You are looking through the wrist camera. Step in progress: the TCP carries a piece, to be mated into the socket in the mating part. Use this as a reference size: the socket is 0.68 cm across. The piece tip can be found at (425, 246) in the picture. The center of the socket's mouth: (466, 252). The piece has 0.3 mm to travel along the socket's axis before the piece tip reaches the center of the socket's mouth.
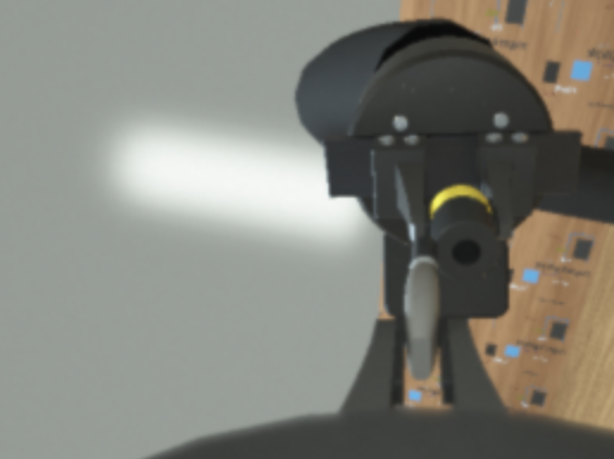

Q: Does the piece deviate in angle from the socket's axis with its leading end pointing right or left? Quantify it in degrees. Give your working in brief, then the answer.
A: Leading end at (425, 246)
30 mm back along its center line: (422, 320)
If it were straight, that would be at (427, 318)
The difference has a component of 5.5 px left
At about 5.36 px/mm, that's 5.5 / 5.36 = 1.0 mm
Its rear end leans asin(1.0 / 30) = 2° that way, so its leading end points right
Answer: 2° right
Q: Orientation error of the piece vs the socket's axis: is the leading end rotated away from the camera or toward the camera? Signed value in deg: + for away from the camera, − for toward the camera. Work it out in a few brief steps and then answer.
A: If it were straight, the piece would be seen about 26° from end-on
It's seen about 27° from end-on
Its rear end leans 27 - 26 = 1° away from the camera, so its leading end points toward the camera
Answer: -1
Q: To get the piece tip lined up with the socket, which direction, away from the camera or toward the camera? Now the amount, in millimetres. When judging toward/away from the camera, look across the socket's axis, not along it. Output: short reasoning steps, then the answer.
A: Leading end at (425, 246), socket at (466, 252)
Gap along the axis ≈ 0.3 mm
Pushed straight in, it lands at (425, 246)
Its miss has a component of 10.5 px toward the camera
Scale that way ≈ 3.81 px/mm
Offset = 10.5 / 3.81 = 2.8 mm
Answer: 2.8 mm away
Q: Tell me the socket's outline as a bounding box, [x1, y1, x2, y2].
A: [452, 239, 481, 265]
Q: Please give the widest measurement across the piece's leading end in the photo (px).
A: 25
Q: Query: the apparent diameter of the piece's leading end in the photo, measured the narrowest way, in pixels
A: 22
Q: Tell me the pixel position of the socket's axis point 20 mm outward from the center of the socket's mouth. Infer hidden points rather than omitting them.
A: (474, 297)
